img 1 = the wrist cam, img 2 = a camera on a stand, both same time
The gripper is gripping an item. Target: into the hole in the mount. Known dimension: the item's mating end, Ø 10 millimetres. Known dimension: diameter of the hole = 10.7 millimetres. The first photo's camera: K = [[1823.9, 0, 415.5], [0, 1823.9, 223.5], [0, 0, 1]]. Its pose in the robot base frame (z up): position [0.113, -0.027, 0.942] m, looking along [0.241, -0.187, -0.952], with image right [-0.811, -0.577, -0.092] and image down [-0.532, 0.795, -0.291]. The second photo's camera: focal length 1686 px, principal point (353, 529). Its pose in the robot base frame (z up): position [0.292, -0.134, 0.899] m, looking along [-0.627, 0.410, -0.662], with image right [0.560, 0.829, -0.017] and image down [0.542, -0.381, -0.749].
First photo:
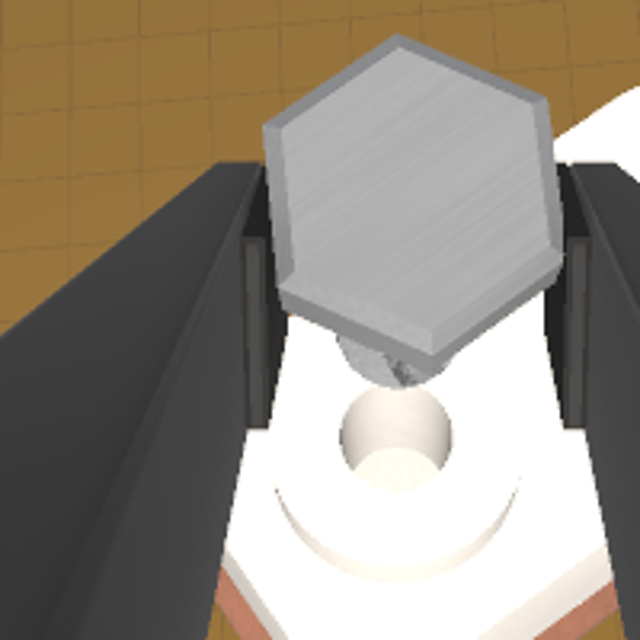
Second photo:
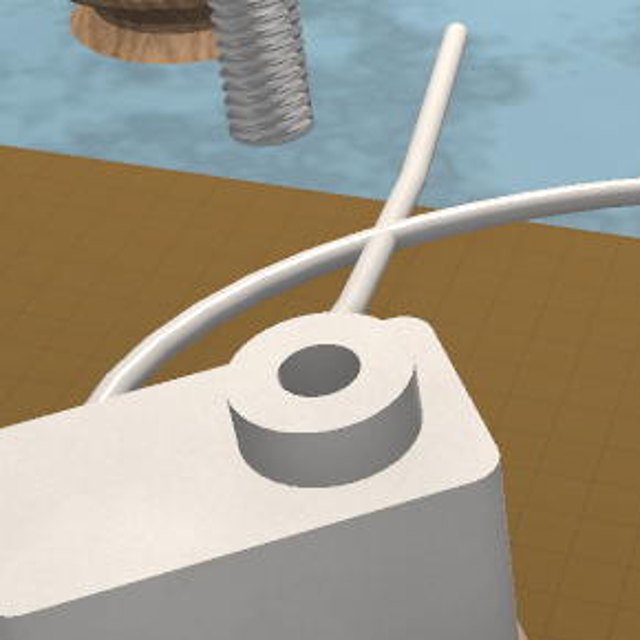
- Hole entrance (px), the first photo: (396, 436)
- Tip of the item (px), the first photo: (398, 326)
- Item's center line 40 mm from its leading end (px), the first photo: (412, 202)
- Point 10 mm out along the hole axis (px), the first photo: (396, 407)
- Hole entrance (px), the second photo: (318, 370)
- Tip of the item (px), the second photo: (272, 130)
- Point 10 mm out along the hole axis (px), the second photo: (306, 306)
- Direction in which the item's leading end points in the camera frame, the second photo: [0.11, 0.81, 0.57]
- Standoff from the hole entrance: 3.43 cm
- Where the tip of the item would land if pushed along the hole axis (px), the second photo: (318, 368)
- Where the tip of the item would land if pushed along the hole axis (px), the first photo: (397, 439)
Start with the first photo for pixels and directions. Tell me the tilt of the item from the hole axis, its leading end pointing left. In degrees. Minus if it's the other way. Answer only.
+1
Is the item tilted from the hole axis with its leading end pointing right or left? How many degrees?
Left, 1°
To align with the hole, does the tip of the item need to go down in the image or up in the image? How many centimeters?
Up, 0.03 cm
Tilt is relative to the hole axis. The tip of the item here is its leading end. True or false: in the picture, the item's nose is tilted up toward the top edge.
True
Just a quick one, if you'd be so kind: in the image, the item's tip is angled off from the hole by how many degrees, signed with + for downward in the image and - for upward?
-8°
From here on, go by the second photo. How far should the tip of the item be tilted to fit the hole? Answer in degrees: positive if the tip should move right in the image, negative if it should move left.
+3°
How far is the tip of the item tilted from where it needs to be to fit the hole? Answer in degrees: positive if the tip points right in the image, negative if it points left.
-3°
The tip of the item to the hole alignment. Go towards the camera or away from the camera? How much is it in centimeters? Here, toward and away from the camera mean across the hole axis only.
Towards, 0.03 cm
